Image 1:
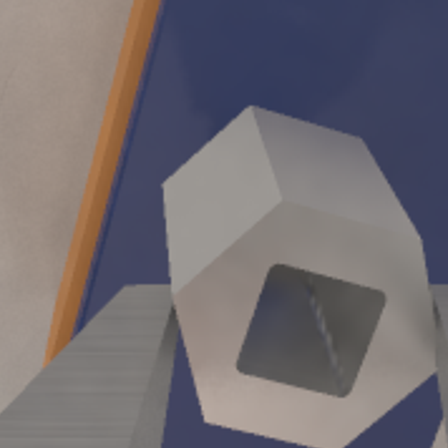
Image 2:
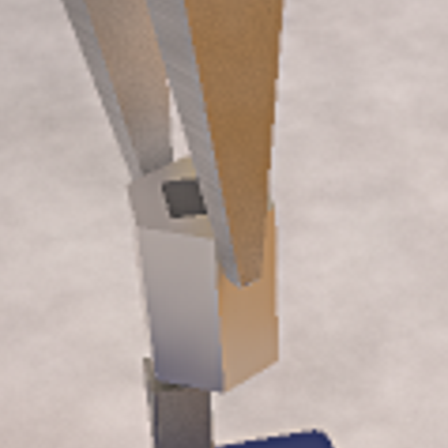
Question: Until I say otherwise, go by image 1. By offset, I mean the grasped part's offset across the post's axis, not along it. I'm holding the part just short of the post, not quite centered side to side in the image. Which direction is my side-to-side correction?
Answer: Leftward.

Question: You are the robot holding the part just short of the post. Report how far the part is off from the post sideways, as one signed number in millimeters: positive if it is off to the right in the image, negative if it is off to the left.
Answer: +3 mm

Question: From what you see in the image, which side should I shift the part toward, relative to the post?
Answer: The left

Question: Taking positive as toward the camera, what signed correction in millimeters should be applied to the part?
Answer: -8 mm

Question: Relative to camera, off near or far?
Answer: Near

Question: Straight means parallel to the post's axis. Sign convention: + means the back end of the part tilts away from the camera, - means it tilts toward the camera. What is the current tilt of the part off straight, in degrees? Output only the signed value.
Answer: +2
